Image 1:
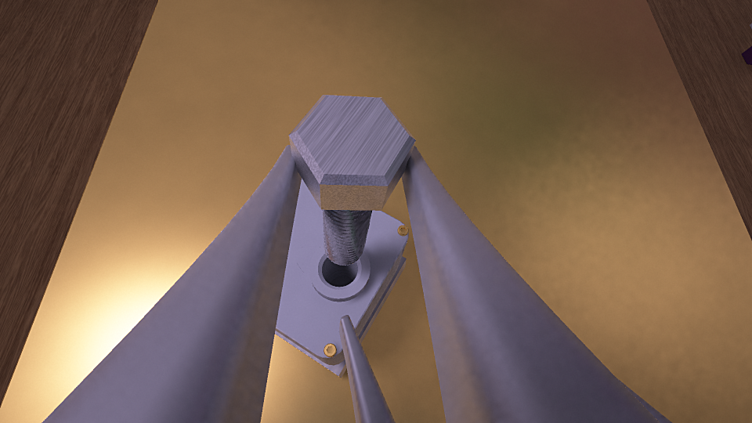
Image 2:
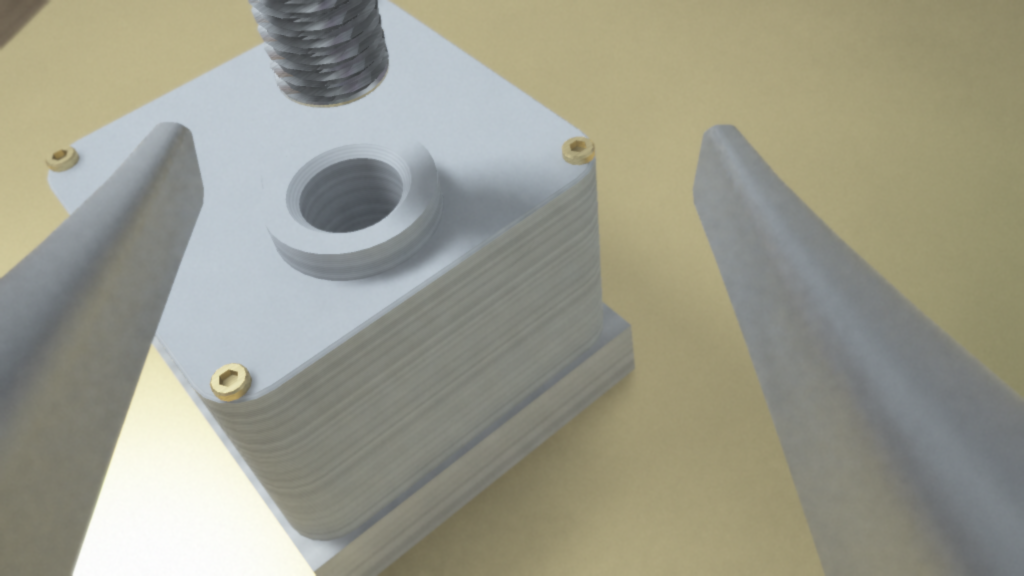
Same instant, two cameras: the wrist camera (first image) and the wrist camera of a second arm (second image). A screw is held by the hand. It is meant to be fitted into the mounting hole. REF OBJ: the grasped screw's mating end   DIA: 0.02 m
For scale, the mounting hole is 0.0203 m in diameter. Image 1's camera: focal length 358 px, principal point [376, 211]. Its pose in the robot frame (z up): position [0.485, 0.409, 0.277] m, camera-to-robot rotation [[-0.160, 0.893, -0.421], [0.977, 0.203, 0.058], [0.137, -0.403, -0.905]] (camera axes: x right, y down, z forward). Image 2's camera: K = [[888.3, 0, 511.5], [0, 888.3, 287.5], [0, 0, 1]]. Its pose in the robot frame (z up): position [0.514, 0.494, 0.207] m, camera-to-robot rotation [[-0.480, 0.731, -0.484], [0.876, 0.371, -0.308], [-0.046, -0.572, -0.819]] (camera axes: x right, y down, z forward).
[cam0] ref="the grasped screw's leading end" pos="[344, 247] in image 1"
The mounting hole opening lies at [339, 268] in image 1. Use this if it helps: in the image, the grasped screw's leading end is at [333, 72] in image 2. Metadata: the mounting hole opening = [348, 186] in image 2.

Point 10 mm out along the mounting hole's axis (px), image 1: [339, 262]
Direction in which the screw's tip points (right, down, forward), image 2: [0.06, 0.61, 0.79]
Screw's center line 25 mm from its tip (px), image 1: [345, 227]
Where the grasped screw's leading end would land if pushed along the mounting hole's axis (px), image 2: [367, 179]
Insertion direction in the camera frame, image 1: [-0.05, 0.45, 0.89]
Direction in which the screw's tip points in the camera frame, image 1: [-0.11, 0.44, 0.89]
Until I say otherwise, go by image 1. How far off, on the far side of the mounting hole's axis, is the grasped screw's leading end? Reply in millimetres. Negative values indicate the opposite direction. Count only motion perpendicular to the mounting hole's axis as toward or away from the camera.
2
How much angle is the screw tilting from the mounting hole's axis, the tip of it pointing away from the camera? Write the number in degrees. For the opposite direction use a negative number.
0.6
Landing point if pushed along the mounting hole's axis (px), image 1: [345, 263]
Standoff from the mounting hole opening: 25 mm
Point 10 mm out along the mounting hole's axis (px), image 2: [334, 147]
